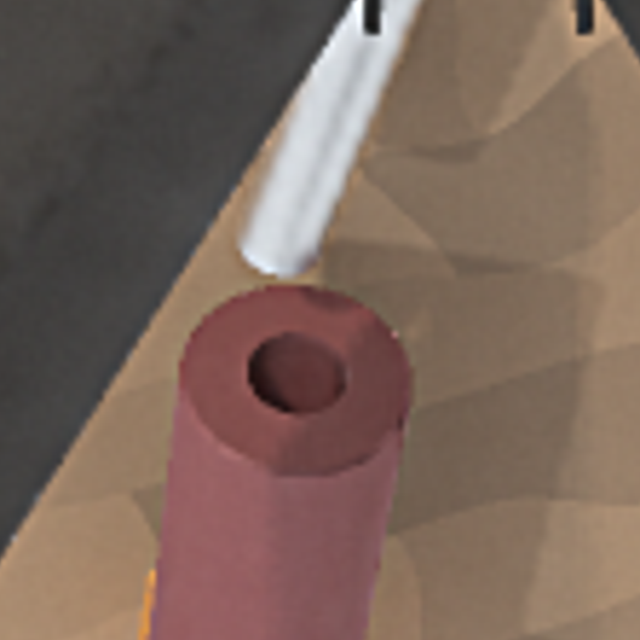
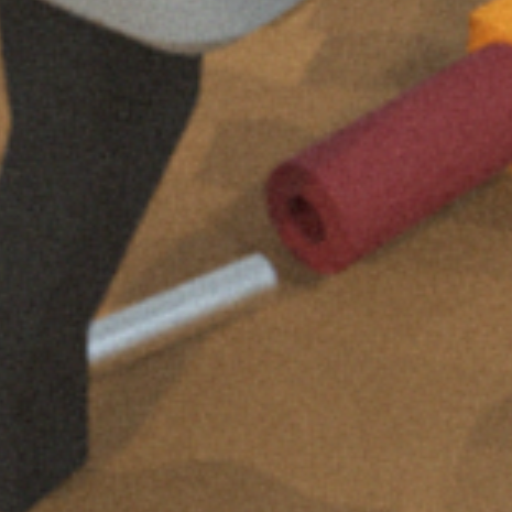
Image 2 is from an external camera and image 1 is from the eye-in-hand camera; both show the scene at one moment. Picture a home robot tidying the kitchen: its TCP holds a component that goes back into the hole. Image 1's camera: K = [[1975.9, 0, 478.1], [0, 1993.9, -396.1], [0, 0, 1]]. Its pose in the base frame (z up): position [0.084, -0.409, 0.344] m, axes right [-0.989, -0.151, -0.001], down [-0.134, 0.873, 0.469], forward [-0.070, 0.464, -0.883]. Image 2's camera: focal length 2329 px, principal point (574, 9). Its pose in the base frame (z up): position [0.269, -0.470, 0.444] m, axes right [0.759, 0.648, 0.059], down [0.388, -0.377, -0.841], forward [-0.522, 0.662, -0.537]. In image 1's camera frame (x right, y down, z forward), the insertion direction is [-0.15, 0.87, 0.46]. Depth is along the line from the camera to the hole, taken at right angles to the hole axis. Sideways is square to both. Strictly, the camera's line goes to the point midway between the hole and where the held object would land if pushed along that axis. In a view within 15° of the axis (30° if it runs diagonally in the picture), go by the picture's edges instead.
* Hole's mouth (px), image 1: (297, 372)
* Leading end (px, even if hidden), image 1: (275, 246)
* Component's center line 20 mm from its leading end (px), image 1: (353, 48)
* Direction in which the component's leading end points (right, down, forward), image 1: [-0.32, 0.83, 0.46]
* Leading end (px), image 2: (268, 274)
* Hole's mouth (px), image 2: (306, 219)
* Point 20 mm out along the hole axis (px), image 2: (199, 284)
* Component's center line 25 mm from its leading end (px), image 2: (109, 342)
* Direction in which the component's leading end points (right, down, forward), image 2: [0.77, -0.29, 0.57]
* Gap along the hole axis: 10 mm
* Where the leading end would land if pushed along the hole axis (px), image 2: (321, 242)
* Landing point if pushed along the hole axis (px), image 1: (261, 342)
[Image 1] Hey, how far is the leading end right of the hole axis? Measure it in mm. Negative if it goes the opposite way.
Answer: -3
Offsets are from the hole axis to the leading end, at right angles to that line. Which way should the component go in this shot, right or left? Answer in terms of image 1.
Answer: It should go right.
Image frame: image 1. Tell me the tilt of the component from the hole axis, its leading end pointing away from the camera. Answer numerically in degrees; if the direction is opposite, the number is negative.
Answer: 0
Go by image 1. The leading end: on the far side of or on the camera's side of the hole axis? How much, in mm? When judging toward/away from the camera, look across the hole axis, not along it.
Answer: Far side, 2 mm
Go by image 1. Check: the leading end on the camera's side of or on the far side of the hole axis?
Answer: Far side
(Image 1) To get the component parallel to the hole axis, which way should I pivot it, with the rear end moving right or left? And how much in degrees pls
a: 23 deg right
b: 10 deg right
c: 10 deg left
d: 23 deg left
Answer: c
